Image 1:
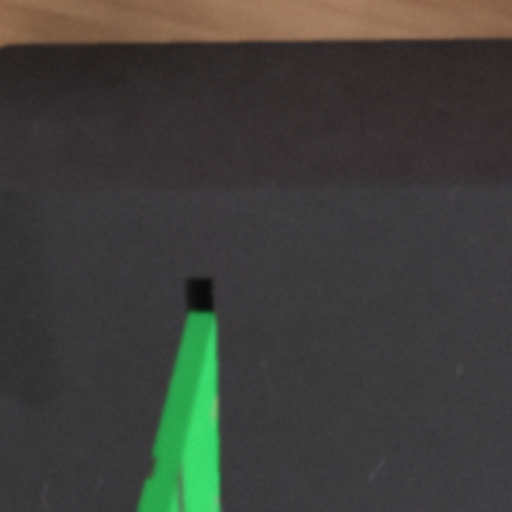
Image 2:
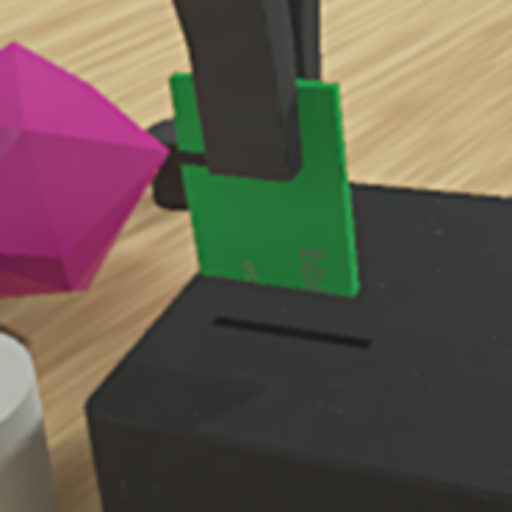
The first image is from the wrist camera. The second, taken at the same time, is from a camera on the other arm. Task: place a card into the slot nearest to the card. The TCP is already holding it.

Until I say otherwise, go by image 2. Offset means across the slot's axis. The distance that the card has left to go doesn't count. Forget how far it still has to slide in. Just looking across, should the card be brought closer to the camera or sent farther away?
closer
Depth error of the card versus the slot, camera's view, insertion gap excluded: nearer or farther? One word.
farther
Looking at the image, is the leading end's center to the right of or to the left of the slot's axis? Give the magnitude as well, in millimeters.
Left, 1.2 mm
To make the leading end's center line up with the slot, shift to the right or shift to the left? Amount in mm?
Right, 1.2 mm
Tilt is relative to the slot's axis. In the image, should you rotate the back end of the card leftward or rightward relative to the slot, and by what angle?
Rightward, 1.6°
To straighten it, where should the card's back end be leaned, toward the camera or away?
It should be leaned away from the camera.
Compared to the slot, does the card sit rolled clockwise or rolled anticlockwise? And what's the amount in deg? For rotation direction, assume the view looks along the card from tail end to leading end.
Clockwise, 0.9 degrees
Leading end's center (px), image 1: (205, 431)
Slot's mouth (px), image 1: (203, 393)
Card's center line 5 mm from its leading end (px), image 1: (197, 469)
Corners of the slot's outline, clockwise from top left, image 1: (184, 278), (212, 278), (221, 499), (195, 499)
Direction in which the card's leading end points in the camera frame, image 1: [0.07, -0.40, 0.91]
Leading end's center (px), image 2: (276, 282)
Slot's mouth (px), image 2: (289, 332)
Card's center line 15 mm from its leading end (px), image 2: (265, 191)
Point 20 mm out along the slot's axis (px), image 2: (278, 209)
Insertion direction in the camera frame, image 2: [0.11, 0.91, 0.40]
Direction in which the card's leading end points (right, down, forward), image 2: [0.14, 0.88, 0.46]
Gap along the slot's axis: 7.7 mm
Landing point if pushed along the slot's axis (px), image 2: (281, 328)
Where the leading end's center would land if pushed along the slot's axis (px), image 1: (210, 378)
